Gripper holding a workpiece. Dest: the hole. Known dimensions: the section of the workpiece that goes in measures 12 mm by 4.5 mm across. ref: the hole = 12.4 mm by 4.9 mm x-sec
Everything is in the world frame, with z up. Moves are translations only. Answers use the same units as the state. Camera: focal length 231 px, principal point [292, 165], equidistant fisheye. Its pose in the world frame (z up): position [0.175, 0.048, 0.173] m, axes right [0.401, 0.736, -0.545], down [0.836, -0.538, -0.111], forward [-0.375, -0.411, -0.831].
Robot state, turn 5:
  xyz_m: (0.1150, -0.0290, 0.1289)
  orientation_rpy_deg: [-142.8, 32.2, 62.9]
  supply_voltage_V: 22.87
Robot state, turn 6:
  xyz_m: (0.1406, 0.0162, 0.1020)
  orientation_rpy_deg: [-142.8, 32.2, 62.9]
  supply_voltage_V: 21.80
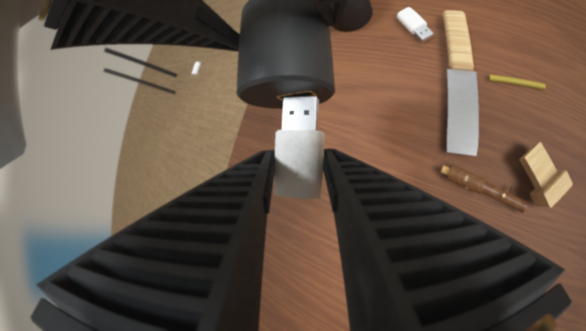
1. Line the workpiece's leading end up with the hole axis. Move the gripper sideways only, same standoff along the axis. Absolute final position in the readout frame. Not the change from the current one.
(0.1392, 0.0141, 0.1012)
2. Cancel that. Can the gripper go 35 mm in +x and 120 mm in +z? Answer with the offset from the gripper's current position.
(0.0350, 0.0000, 0.1200)
